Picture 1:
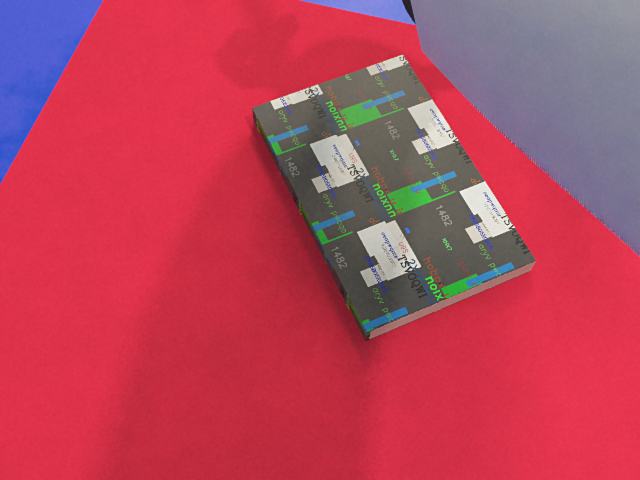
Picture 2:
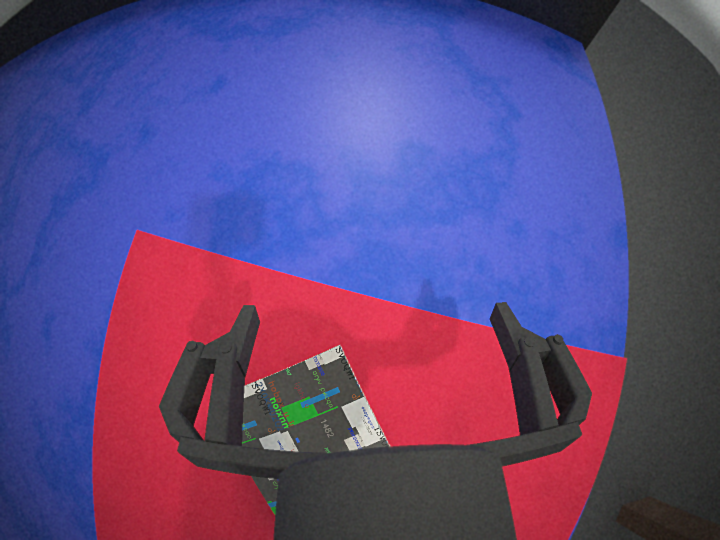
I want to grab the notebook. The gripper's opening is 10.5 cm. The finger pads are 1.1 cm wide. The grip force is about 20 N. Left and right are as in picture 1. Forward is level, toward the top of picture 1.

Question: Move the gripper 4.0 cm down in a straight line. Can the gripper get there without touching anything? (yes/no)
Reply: yes
